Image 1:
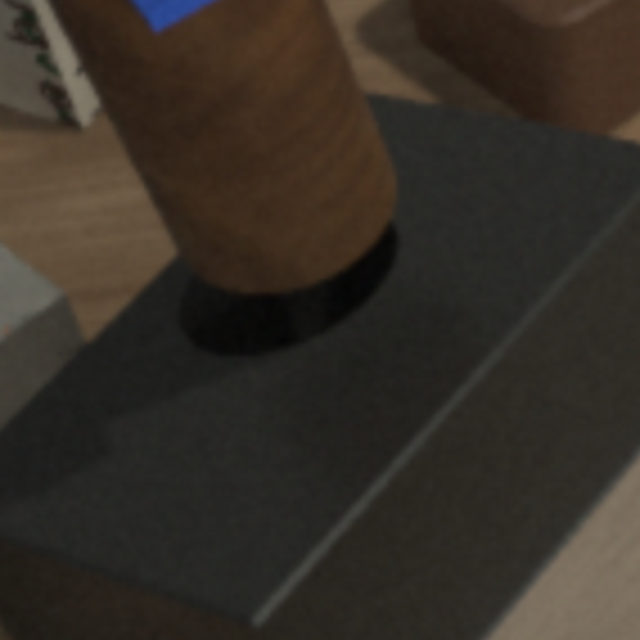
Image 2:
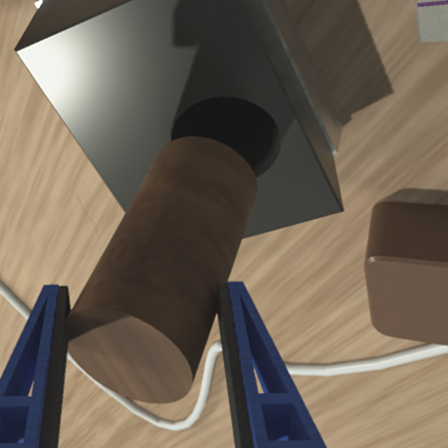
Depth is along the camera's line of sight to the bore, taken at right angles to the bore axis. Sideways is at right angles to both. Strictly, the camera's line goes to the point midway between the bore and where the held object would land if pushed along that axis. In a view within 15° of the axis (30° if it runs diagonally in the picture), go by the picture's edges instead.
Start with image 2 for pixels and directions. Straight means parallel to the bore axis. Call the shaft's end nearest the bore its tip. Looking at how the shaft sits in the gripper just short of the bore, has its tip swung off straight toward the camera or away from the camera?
Its tip has swung 2° toward the camera.

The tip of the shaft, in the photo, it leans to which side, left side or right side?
right

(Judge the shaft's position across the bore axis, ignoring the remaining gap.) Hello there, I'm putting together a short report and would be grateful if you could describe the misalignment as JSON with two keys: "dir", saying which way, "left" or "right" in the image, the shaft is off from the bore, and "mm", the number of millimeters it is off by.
{"dir": "left", "mm": 4.5}

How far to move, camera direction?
3.2 mm toward the camera.
